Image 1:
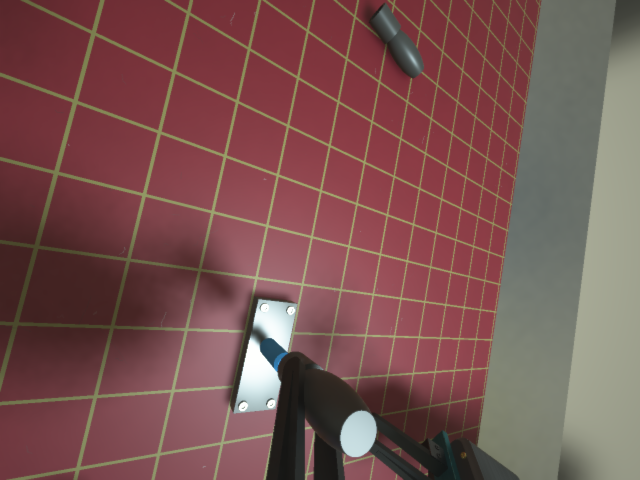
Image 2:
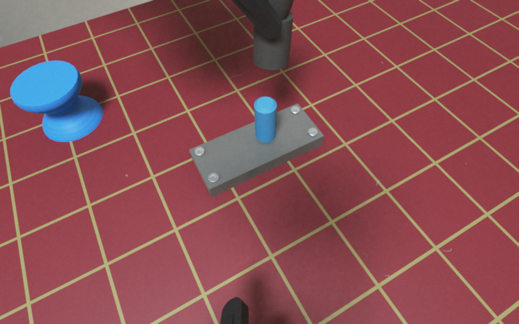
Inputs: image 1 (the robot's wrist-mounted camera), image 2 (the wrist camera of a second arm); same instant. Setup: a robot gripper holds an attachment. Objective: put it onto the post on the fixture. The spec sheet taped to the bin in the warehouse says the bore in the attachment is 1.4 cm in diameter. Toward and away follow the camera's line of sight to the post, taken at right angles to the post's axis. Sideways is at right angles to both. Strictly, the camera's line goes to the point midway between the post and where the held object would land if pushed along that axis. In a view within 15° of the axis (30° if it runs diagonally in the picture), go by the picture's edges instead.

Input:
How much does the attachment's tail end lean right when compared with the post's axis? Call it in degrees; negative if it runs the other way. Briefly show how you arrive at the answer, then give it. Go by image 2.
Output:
Leading end at (271, 61)
20 mm back along its center line: (272, 23)
If it were straight, that would be at (271, 27)
The difference has a component of 1.4 px right
At about 2.09 px/mm, that's 1.4 / 2.09 = 0.7 mm
Its tail end leans asin(0.7 / 20) = 2° that way, so its leading end points left
Answer: 2
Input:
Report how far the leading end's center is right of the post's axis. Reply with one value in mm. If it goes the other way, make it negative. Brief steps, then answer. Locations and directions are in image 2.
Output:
Leading end at (271, 61), post at (265, 102)
Gap along the axis ≈ 22.2 mm
Pushed straight on, it lands at (270, 91)
Its miss has a component of 5.4 px right
Scale that way ≈ 1.72 px/mm
Offset = 5.4 / 1.72 = 3.1 mm
Answer: 3.1
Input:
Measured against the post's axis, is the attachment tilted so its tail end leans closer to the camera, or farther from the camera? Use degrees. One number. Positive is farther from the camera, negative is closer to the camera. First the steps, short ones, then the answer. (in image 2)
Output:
If it were straight, the attachment would be seen about 50° from end-on
It's seen about 61° from end-on
Its tail end leans 61 - 50 = 11° farther from the camera, so its leading end points closer to the camera
Answer: 11
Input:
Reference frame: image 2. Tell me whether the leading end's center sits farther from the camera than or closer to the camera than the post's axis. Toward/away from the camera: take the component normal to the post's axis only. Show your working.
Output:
Image 2: leading end at (271, 61), post at (265, 102)
Image 1: leading end at (293, 368), post at (284, 364)
Let g be the gap along the axis, d the offset away from image 2's camera, and s the offset to the right in image 2
s ≈ 3.1 mm
In image 2 it looks 21.5 mm out along the axis: 0.68 g + 0.73 d - 0.01 s = 21.5
In image 1 it looks 5.4 mm out along the axis: 0.58 g - 0.81 d - 0.12 s = 5.4
Solving: g = 22.2 mm, d = 8.8 mm
Answer: Farther
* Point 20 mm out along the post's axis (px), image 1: (298, 378)
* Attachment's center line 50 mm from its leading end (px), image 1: (333, 408)
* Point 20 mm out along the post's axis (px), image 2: (265, 75)
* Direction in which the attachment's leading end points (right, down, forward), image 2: [-0.02, 0.69, 0.73]
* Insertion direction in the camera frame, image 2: [0.02, 0.53, 0.85]
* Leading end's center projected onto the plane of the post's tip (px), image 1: (278, 353)
